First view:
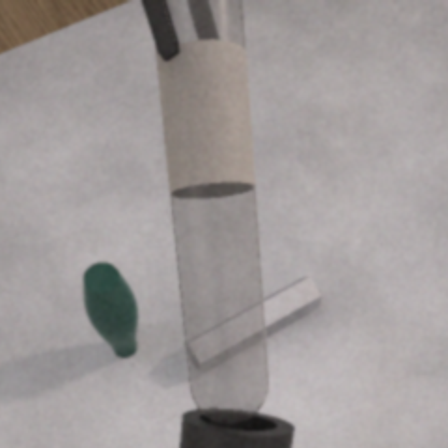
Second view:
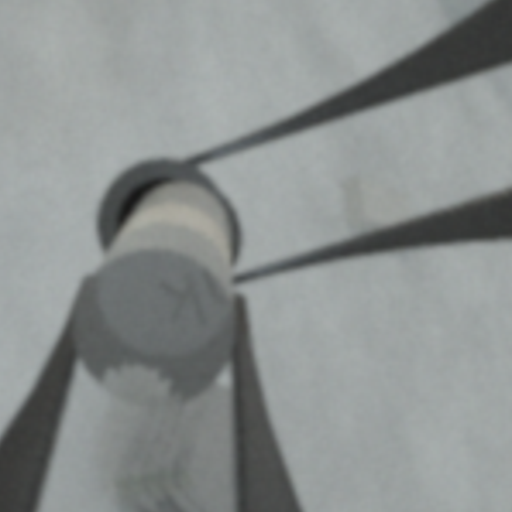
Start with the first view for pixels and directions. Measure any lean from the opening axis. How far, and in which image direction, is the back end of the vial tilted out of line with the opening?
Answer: 11.2° to the left
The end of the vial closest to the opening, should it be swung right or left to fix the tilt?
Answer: It should be swung left.
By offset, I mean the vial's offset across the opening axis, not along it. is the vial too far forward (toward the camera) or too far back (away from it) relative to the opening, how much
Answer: too far forward, 3.8 mm
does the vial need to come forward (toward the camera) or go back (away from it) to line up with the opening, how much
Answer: back, 3.8 mm
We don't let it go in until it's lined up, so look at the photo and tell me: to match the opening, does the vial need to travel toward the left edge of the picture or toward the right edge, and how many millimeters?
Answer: Toward the right edge, 1.4 mm
